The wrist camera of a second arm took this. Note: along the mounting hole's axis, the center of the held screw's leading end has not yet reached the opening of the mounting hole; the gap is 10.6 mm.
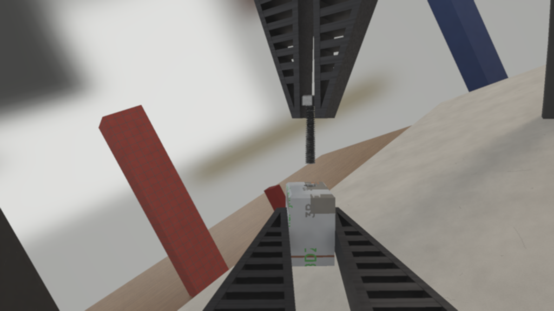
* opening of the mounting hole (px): (310, 185)
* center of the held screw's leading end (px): (310, 163)
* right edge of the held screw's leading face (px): (315, 163)
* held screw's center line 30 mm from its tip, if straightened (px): (310, 98)
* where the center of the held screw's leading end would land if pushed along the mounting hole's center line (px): (310, 185)
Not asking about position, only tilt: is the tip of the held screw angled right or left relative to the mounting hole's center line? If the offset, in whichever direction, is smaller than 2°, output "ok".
ok
